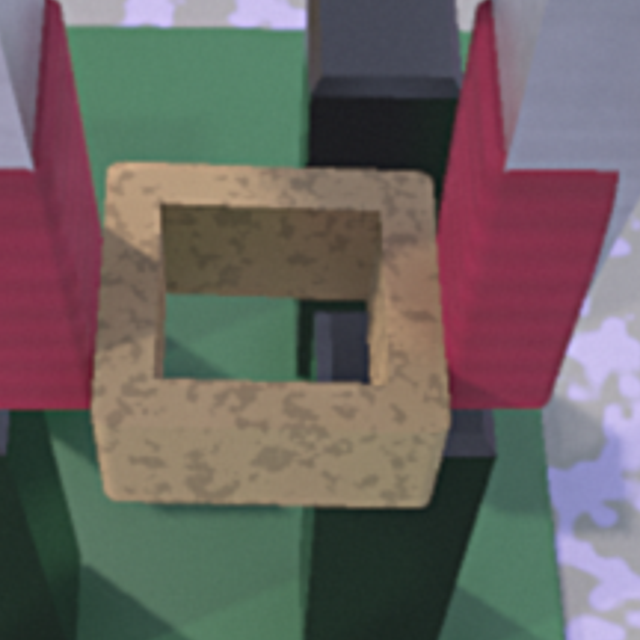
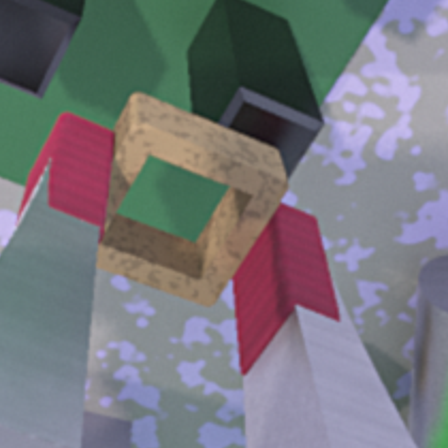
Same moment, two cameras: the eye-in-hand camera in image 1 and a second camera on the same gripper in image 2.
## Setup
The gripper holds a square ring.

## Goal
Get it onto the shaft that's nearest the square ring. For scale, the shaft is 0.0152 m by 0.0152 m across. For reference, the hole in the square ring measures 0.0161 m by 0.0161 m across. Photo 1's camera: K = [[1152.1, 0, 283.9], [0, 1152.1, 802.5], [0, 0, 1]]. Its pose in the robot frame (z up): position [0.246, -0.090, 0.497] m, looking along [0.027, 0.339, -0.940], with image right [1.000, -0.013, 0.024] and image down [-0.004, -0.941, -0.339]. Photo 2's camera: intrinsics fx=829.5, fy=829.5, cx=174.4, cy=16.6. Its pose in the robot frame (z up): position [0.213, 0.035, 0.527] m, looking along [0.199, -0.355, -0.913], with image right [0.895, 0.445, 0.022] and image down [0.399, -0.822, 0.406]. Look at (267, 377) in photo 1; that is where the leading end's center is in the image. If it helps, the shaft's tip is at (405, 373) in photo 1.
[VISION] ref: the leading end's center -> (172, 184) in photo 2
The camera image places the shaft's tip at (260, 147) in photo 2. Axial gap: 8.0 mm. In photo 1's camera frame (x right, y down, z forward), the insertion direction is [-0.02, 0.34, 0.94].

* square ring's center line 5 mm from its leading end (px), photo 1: (269, 328)
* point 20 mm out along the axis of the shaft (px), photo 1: (441, 175)
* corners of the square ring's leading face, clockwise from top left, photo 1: (118, 254), (414, 264), (430, 510), (103, 503)
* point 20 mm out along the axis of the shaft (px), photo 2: (277, 229)
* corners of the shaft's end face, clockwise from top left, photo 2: (244, 100), (315, 131), (276, 192), (206, 163)
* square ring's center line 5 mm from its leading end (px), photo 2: (174, 204)
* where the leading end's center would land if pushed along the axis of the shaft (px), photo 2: (171, 154)
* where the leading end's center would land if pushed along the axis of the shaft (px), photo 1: (266, 442)
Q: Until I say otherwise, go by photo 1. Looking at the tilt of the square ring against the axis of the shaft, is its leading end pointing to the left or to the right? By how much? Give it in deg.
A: left, 1°
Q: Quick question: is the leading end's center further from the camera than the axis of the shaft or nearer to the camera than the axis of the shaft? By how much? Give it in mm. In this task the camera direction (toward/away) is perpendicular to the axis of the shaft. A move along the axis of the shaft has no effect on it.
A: nearer, 9 mm
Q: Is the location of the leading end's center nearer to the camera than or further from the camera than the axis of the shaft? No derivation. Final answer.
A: nearer
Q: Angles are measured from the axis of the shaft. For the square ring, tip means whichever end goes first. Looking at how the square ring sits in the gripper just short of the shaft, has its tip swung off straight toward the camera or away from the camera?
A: Its tip has swung 2° toward the camera.
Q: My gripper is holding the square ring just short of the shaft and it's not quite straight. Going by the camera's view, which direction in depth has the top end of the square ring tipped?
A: Away from the camera
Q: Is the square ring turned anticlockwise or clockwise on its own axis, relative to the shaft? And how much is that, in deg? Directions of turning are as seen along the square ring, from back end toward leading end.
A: 0°
